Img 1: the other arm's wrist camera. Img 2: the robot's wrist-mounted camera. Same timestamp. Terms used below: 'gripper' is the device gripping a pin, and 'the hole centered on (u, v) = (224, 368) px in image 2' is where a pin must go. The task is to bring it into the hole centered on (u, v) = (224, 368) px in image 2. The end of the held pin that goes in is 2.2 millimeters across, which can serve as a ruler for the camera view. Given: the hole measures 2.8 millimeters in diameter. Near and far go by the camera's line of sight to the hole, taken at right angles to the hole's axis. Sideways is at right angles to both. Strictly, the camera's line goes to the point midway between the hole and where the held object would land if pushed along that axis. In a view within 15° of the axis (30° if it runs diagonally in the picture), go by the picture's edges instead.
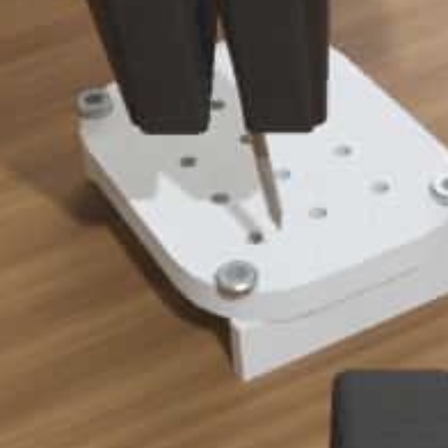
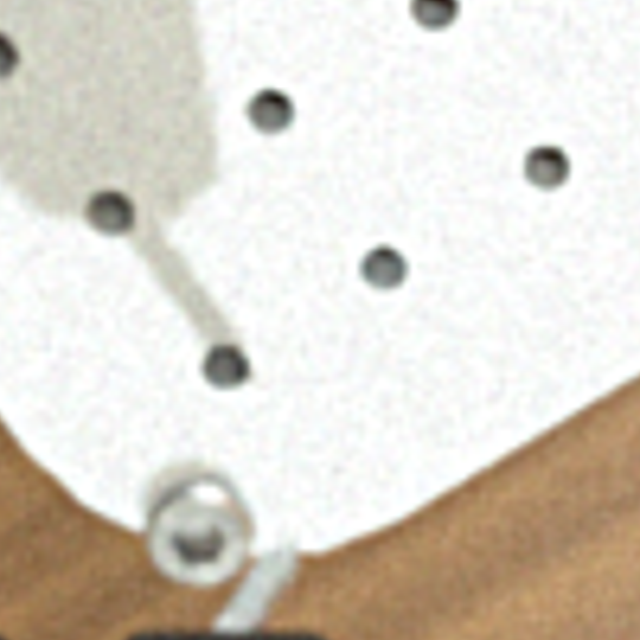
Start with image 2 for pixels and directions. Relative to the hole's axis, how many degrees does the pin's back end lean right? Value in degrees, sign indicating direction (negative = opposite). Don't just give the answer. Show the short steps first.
Tip at [294, 539]
10 mm back along its center line: [239, 627]
If it were straight, that would be at [265, 629]
The difference has a component of 24.7 px left
At about 20.01 px/mm, that's 24.7 / 20.01 = 1.2 mm
Its back end leans asin(1.2 / 10) = 7° that way, so its tip points right
=> -7
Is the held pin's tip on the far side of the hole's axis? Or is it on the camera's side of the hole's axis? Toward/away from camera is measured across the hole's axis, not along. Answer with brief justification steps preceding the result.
Image 2: tip at [294, 539], hole at [224, 368]
Image 1: tip at [279, 230], hole at [253, 238]
Let g be the gap along the axis, d the offset away from image 2's camera, and s the offset to the right in image 2
s ≈ 6.8 mm
In image 2 it looks 7.0 mm out along the axis: 0.42 g + 0.91 d - 0.04 s = 7.0
In image 1 it looks 0.8 mm out along the axis: 0.76 g - 0.57 d - 0.31 s = 0.8
Solving: g = 7.3 mm, d = 4.6 mm
=> Far side
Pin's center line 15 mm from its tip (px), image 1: [259, 145]
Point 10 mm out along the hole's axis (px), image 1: [249, 184]
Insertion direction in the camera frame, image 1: [0.08, 0.85, 0.52]
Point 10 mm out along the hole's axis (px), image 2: [192, 444]
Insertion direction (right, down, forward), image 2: [0.01, -0.25, 0.97]
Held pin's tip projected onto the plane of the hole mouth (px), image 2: [313, 480]
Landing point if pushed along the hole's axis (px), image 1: [282, 270]
